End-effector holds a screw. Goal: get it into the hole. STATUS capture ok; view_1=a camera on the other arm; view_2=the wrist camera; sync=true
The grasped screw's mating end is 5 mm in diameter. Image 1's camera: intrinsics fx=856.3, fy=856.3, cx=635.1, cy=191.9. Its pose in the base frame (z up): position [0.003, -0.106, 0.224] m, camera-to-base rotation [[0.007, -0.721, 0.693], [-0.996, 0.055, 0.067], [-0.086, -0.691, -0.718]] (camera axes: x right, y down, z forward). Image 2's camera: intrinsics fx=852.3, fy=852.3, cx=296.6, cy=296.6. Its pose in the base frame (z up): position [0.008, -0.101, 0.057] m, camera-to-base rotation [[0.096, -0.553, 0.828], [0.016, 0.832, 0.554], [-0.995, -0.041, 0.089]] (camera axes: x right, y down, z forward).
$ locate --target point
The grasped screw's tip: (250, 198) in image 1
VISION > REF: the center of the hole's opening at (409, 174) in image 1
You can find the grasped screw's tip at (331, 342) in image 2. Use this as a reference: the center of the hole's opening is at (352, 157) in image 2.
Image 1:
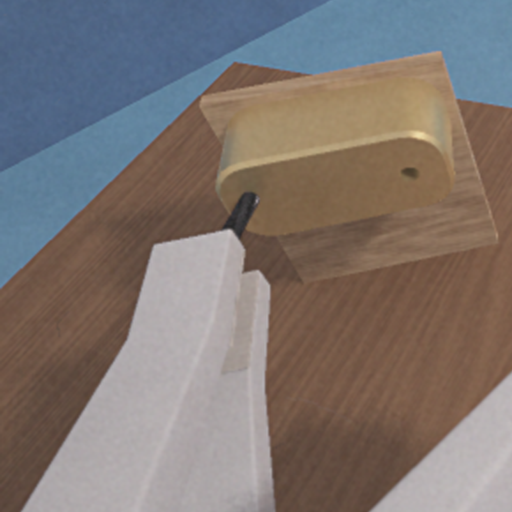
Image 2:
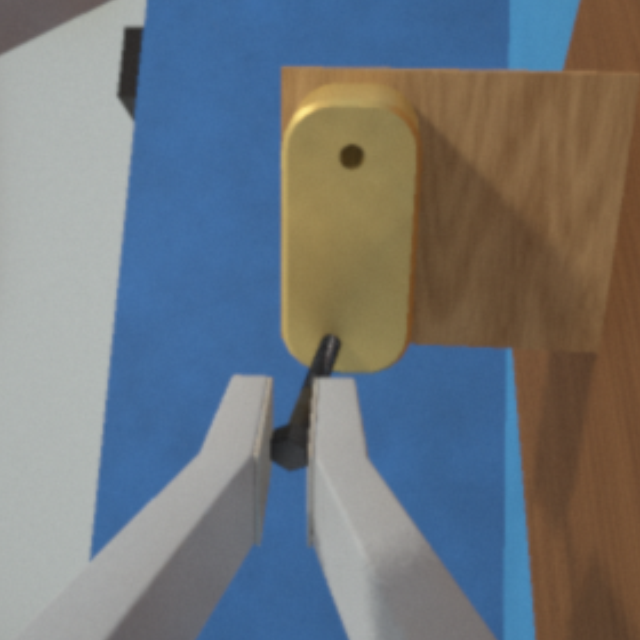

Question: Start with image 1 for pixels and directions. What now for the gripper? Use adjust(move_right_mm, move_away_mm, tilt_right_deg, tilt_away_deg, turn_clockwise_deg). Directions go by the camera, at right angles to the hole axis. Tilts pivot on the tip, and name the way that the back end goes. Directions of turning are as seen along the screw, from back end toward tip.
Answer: adjust(40.4, -12.3, 12, 4, 0)
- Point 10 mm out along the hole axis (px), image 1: (410, 199)
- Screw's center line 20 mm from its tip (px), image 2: (310, 396)
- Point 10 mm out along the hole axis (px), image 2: (350, 168)
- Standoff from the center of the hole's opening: 0.7 mm
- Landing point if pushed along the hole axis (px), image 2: (331, 341)
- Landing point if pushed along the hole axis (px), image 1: (251, 196)
